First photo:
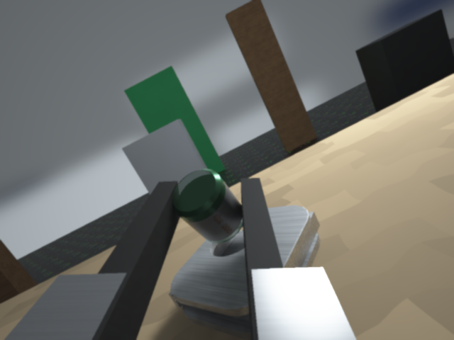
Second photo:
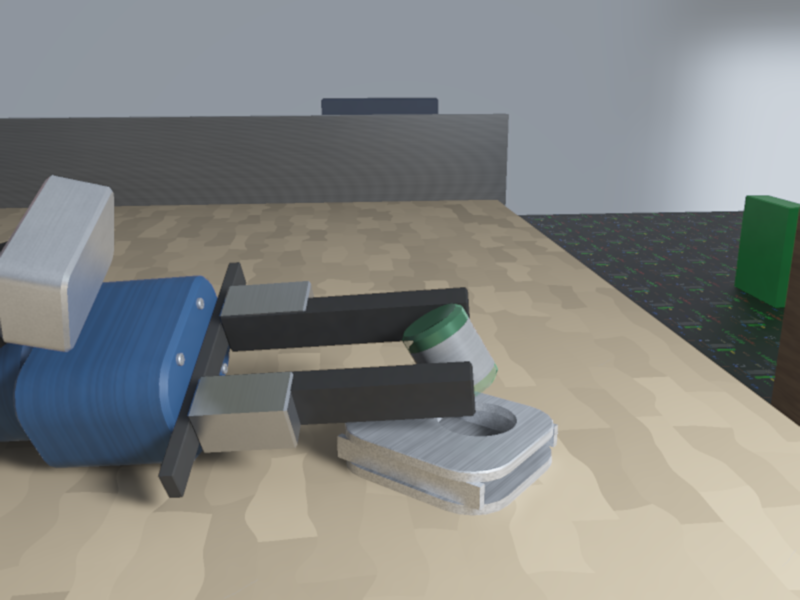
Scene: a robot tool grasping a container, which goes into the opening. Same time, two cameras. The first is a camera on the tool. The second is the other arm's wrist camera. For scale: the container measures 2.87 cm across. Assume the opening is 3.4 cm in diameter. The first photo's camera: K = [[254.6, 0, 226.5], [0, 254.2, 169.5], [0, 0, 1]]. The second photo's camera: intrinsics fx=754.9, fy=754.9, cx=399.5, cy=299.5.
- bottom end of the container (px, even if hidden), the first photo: (223, 221)
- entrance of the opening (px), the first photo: (234, 237)
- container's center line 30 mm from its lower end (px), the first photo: (198, 194)
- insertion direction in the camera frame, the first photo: [0.45, 0.86, 0.23]
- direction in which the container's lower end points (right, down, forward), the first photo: [0.42, 0.60, 0.68]
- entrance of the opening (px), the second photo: (476, 418)
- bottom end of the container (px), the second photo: (470, 387)
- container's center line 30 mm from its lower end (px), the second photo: (434, 328)
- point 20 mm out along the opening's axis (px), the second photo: (478, 374)
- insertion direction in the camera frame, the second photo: [0.00, 0.96, 0.28]
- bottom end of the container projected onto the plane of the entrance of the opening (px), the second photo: (469, 417)
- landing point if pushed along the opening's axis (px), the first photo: (233, 240)

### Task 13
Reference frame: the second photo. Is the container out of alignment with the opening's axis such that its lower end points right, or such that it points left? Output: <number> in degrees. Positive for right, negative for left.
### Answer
+30
